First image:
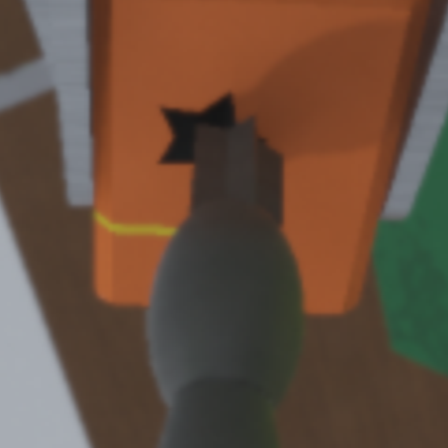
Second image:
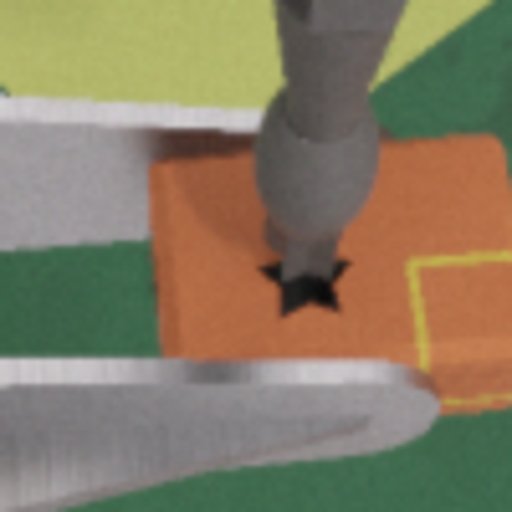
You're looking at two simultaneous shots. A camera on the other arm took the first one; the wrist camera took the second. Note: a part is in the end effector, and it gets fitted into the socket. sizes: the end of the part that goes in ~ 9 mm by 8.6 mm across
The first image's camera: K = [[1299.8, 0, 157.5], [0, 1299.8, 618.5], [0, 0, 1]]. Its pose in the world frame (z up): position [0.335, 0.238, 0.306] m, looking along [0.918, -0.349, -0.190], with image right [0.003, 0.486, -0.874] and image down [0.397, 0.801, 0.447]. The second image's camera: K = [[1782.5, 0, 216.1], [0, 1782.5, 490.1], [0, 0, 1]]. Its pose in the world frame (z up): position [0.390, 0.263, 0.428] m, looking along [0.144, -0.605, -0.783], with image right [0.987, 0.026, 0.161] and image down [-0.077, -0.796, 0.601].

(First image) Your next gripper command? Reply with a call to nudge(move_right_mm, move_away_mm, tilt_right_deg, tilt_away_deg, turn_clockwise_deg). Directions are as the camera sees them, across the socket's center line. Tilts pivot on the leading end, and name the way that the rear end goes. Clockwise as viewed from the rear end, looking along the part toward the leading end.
nudge(-2.6, -0.1, 2, 0, -1)
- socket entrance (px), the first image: (207, 138)
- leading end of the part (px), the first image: (234, 150)
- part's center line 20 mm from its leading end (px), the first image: (226, 310)
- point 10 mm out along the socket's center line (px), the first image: (206, 215)
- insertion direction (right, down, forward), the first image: [0.03, -0.88, 0.48]
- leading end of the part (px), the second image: (304, 252)
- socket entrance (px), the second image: (306, 278)
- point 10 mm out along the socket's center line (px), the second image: (312, 234)
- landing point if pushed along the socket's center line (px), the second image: (303, 258)
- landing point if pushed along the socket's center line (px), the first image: (234, 139)
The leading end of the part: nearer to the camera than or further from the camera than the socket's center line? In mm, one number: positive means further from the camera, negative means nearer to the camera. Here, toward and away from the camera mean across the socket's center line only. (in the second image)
2
